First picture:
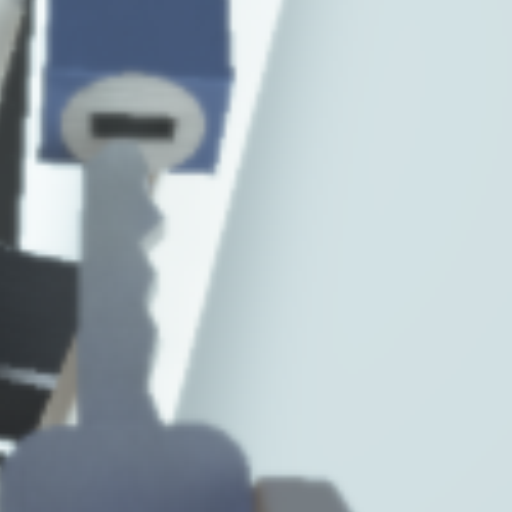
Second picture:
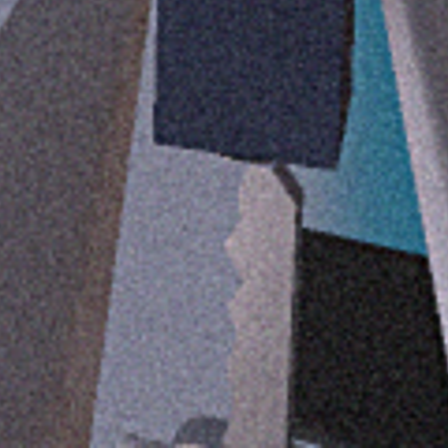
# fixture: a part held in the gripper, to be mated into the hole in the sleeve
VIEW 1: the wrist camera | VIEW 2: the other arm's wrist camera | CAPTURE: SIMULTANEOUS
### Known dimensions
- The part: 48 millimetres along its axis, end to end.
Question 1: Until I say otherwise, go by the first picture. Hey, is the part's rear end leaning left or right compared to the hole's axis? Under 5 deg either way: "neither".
neither
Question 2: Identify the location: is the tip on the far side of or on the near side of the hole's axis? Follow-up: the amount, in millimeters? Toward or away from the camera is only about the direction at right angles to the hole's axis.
1.0 mm to the near side
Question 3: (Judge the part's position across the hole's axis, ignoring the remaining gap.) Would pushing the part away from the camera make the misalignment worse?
No
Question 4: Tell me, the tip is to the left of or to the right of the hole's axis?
Left
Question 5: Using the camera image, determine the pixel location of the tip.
(123, 152)
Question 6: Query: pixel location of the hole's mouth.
(132, 126)
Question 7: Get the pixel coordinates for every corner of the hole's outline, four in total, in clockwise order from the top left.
(90, 110), (177, 116), (173, 141), (88, 136)
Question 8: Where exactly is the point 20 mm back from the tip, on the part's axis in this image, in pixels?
(125, 334)
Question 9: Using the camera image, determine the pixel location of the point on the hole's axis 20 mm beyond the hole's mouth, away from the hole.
(132, 298)
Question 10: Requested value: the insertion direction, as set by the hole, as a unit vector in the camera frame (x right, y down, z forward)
[0.02, -0.68, 0.73]
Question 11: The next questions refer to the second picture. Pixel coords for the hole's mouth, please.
(256, 122)
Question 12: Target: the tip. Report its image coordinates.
(265, 159)
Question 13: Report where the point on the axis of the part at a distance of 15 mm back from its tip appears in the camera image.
(259, 306)
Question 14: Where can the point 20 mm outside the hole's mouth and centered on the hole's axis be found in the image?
(250, 317)
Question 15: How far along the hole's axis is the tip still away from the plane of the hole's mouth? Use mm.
4.2 mm
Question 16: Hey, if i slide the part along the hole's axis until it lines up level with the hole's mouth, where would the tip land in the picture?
(267, 118)
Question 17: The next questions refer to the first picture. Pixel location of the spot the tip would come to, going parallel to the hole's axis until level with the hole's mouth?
(124, 118)
